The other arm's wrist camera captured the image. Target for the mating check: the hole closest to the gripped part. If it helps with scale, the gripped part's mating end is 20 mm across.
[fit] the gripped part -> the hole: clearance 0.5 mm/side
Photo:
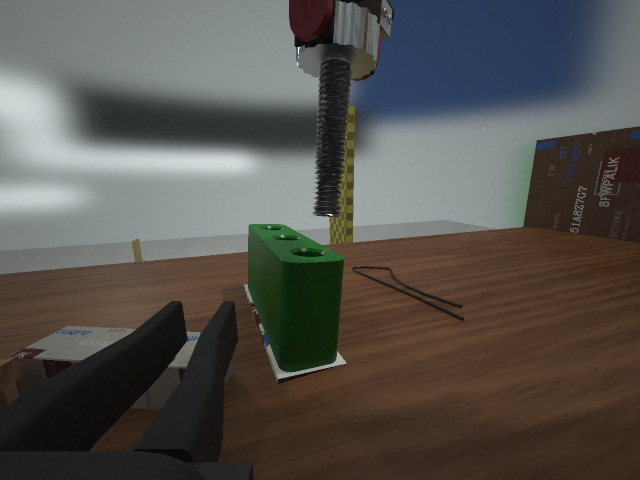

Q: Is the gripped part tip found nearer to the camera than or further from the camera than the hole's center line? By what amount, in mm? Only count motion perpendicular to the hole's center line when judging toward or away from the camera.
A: Hard to tell from this view: somewhere between 1.0 mm nearer and 11.0 mm further. A closer look or another angle would help.
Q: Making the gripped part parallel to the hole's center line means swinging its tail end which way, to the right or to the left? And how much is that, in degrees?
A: 0 deg
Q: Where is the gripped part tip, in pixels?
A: [326, 215]
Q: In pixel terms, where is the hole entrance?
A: [308, 252]
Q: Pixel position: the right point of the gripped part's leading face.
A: [340, 216]
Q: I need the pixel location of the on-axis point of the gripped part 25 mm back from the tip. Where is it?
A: [329, 176]
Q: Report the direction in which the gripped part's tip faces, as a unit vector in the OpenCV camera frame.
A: [-0.06, 0.98, 0.19]
